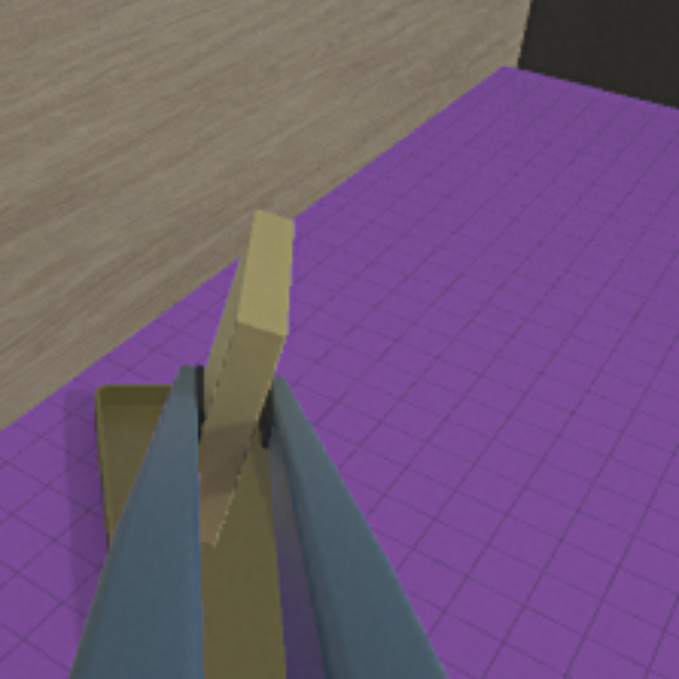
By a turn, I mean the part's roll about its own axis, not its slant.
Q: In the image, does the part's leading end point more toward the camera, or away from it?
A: away
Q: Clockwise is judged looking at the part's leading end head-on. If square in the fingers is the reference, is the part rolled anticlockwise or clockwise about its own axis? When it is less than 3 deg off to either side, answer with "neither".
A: anticlockwise
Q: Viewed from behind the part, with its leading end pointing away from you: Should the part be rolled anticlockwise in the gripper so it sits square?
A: yes
